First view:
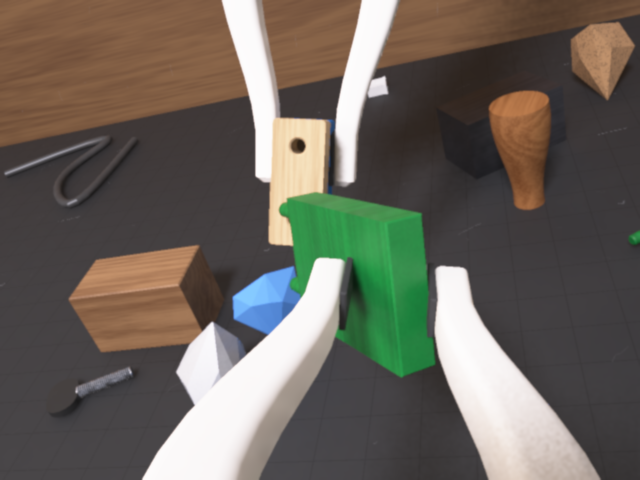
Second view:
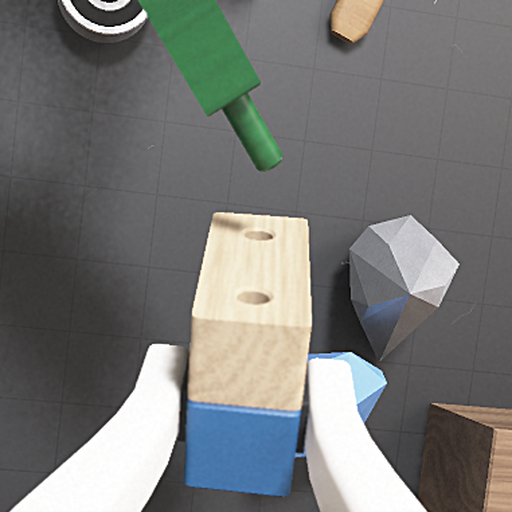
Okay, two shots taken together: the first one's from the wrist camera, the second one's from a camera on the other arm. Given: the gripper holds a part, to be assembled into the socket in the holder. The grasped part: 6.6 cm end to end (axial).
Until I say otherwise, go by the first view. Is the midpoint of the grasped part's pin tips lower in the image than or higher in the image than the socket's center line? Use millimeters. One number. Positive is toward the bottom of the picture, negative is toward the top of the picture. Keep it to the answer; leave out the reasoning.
18.4

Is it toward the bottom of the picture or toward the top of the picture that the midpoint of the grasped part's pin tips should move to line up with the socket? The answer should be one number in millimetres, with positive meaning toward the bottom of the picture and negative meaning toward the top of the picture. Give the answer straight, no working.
-18.4

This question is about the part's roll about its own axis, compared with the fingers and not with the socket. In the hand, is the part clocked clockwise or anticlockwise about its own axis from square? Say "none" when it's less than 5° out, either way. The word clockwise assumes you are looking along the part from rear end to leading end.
anticlockwise

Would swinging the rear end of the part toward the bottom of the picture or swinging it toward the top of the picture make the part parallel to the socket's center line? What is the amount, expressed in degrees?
0°

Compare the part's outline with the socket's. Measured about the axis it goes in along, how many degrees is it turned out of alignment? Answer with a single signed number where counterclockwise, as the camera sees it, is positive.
+11 degrees

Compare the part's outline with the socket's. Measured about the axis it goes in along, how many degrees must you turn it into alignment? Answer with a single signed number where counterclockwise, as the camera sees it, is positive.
-11 degrees

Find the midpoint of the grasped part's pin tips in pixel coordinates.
x=290, y=247

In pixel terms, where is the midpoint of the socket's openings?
x=296, y=183

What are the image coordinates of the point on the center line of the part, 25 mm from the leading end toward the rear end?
x=326, y=262

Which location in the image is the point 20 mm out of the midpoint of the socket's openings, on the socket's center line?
x=286, y=190

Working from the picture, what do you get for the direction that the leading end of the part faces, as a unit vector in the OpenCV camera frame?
[-0.44, -0.16, 0.88]

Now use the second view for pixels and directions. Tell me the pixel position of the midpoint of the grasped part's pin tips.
x=261, y=147

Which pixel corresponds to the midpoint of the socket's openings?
x=256, y=262

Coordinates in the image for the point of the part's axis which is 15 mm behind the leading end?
x=218, y=72

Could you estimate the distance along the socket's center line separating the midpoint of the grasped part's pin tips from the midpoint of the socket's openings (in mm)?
13.5

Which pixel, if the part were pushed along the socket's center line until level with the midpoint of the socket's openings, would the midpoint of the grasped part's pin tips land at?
x=255, y=219

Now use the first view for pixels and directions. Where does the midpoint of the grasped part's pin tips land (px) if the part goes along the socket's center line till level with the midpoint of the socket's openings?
x=297, y=239

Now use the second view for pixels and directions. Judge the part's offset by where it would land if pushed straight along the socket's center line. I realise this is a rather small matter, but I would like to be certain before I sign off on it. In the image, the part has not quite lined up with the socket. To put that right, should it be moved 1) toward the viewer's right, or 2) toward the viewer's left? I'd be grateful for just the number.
1

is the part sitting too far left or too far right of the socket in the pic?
too far left
